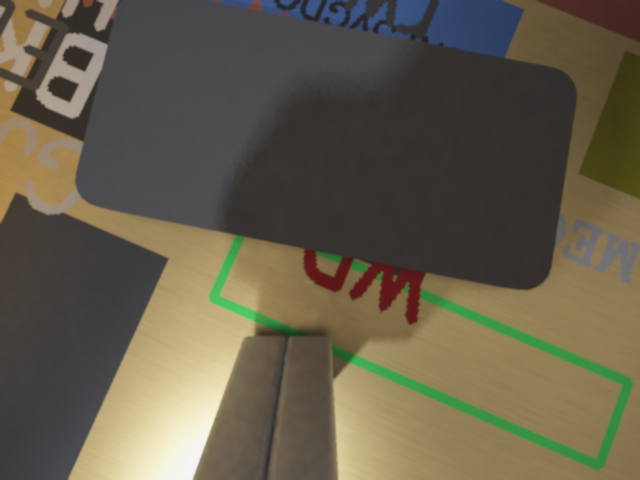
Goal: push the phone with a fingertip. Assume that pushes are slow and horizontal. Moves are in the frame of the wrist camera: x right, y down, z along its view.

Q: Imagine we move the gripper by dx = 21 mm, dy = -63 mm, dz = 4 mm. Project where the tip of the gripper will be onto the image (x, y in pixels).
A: [350, 173]

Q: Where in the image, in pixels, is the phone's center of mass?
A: [328, 140]

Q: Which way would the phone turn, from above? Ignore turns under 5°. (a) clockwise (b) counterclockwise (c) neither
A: b

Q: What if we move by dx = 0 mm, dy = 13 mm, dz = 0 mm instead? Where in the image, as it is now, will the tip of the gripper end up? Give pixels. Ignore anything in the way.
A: [287, 404]
